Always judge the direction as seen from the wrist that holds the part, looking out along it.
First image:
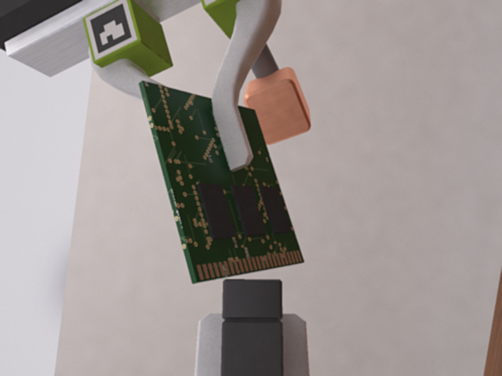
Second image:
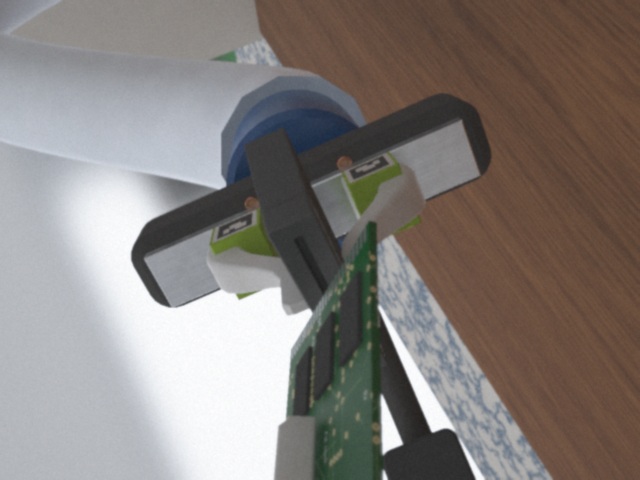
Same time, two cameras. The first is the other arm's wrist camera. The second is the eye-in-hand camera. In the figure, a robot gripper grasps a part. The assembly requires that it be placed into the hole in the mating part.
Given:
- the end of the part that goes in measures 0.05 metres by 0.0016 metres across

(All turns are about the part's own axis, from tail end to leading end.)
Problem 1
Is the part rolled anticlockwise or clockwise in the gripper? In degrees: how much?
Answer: 19° clockwise

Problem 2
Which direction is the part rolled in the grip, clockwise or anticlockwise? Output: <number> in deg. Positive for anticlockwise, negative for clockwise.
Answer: -19
